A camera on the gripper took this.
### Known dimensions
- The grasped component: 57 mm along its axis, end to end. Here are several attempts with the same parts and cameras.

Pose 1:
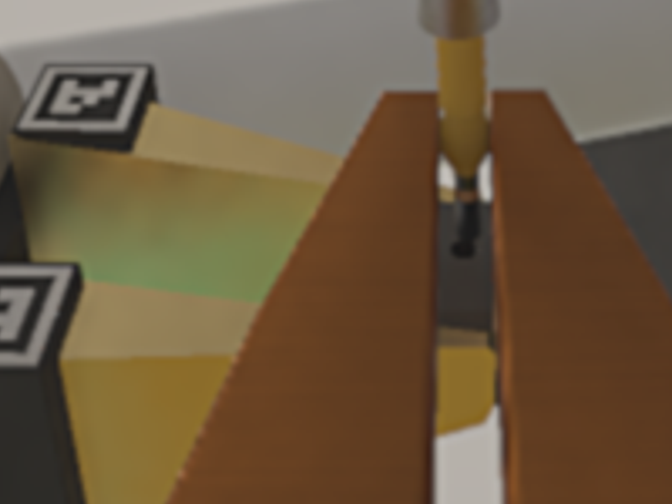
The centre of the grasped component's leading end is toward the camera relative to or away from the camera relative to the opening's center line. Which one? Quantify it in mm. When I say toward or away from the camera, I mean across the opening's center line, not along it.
2 mm toward
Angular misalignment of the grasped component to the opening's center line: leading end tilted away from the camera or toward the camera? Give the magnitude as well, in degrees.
4° away
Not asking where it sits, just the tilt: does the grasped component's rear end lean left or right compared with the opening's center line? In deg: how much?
2° left
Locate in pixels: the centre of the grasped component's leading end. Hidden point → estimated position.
(469, 231)
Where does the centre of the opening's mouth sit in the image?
(463, 249)
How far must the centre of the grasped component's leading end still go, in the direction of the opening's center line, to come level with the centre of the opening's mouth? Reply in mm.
5 mm

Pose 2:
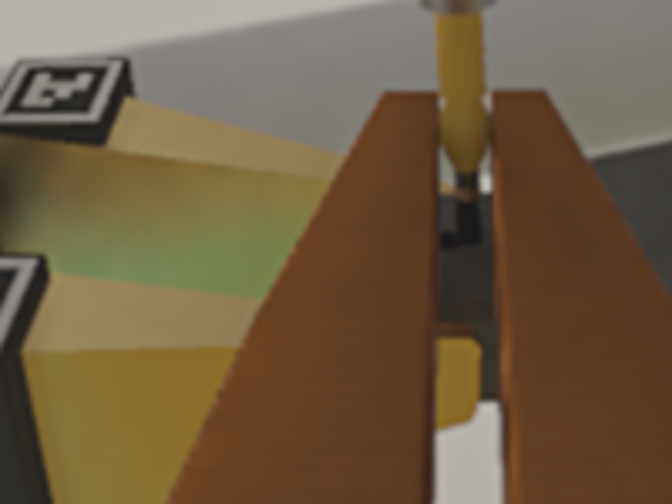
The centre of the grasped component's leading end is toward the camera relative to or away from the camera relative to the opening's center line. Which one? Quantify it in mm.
0 mm
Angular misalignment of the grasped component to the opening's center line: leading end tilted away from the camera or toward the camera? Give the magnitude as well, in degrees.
2° toward
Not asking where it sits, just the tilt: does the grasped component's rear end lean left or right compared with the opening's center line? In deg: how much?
1° left
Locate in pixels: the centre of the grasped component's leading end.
(470, 238)
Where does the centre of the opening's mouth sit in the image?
(447, 240)
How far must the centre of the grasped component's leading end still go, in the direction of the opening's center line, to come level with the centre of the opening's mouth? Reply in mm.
0 mm

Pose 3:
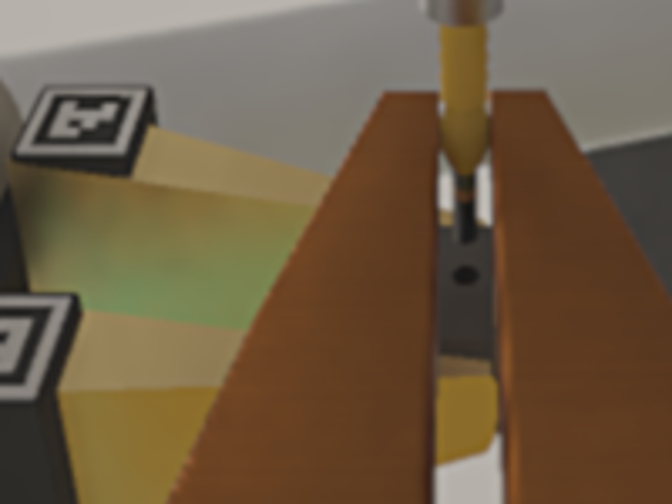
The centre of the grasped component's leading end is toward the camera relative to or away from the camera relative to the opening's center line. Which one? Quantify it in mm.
0 mm
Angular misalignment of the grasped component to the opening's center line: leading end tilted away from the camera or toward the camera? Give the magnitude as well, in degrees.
0°
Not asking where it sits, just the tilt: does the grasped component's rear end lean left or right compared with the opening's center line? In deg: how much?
0°
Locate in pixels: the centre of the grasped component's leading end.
(465, 235)
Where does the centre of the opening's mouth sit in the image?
(466, 275)
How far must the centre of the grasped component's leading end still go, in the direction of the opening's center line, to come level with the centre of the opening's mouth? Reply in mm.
7 mm

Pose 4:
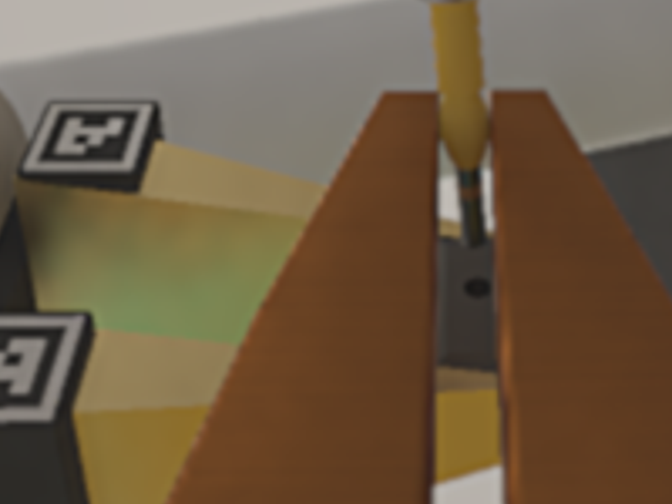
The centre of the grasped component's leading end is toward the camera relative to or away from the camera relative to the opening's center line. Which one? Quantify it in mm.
1 mm toward
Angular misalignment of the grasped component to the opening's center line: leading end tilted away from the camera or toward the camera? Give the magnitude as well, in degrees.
8° toward
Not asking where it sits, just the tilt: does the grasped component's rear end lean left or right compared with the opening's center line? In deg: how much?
4° left
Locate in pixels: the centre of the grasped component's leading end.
(474, 240)
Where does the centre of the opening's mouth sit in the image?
(478, 287)
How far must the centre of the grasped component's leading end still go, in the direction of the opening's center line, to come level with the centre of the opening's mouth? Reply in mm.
10 mm

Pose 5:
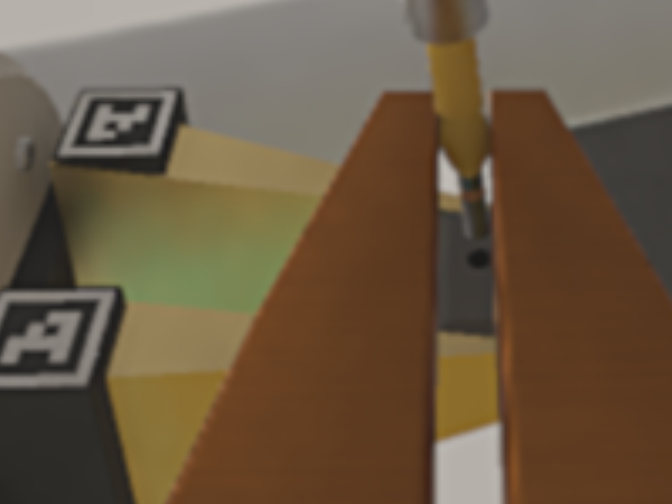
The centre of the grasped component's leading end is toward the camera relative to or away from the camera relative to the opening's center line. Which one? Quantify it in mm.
9 mm toward
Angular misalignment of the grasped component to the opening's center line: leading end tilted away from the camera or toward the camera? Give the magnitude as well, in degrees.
3° away
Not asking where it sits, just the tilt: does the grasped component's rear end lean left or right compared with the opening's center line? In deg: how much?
4° left
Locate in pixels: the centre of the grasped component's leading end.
(478, 230)
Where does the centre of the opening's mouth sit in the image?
(479, 258)
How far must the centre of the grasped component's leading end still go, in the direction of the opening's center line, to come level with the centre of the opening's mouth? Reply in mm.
14 mm

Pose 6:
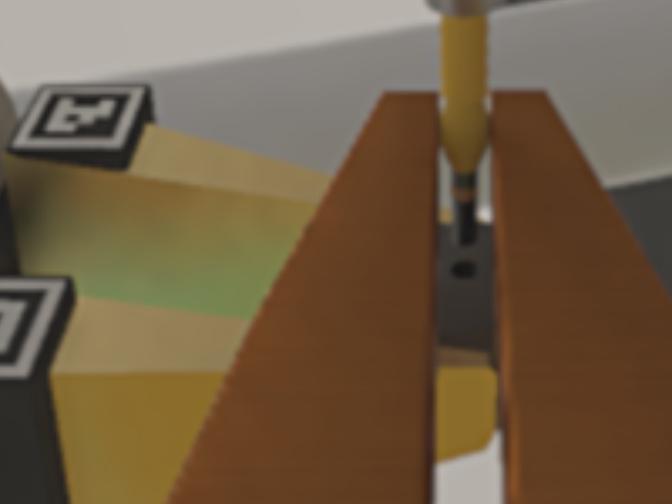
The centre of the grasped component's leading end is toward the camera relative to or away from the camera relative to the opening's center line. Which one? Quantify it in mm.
0 mm
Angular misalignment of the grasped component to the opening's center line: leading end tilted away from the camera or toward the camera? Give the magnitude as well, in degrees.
0°
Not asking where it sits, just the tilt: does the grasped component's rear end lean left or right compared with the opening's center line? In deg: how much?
0°
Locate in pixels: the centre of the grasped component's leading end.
(465, 237)
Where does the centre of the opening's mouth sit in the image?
(465, 269)
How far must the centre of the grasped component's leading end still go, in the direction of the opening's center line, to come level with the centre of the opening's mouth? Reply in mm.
5 mm

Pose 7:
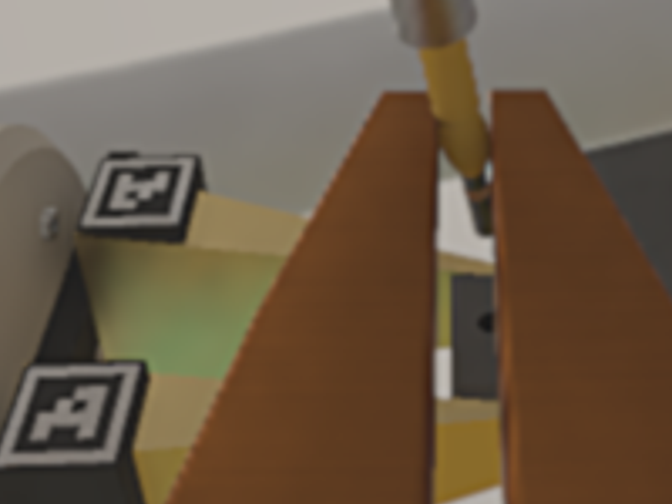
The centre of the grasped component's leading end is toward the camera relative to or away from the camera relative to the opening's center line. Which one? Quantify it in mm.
8 mm toward
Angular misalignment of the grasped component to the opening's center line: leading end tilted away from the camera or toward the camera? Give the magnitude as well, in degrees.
4° away
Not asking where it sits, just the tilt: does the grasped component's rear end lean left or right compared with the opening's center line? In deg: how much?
7° left
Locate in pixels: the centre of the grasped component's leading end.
(486, 228)
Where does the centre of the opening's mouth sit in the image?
(490, 322)
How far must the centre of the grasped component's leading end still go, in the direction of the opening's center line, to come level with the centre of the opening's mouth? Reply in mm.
27 mm

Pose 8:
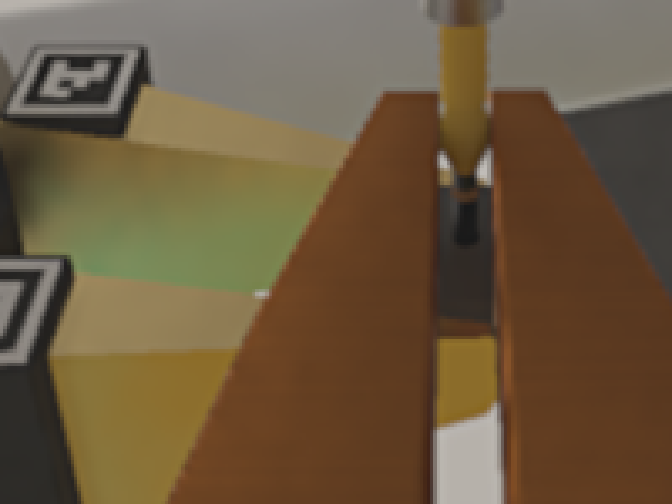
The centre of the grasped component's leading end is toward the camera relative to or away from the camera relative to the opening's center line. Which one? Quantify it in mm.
0 mm
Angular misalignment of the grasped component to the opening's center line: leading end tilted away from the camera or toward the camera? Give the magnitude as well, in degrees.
2° toward
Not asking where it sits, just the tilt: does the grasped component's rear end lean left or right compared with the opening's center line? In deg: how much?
0°
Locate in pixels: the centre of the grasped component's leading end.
(465, 235)
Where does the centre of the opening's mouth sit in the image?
(466, 236)
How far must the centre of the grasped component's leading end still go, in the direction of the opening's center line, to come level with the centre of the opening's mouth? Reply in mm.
0 mm
